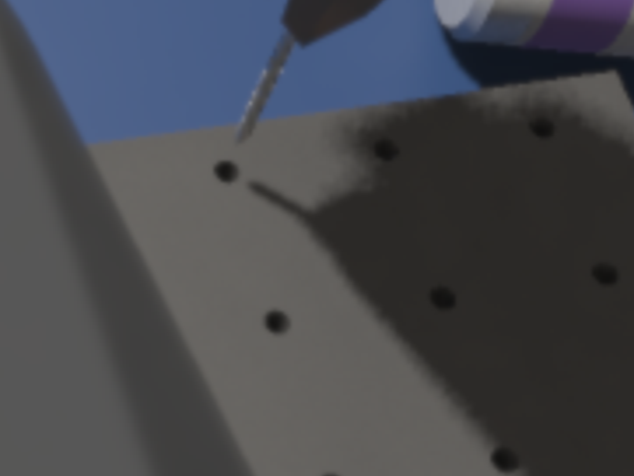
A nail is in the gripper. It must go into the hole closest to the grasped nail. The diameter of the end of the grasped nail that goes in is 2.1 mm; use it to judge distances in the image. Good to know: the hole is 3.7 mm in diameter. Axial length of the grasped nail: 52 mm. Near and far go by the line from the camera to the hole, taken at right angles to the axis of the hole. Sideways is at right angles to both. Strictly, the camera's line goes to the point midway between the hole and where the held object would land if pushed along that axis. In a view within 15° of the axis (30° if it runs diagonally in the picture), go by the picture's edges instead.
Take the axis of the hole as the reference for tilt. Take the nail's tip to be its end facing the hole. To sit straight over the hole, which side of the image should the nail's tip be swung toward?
Left
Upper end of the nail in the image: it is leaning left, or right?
left
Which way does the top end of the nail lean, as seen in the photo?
Left
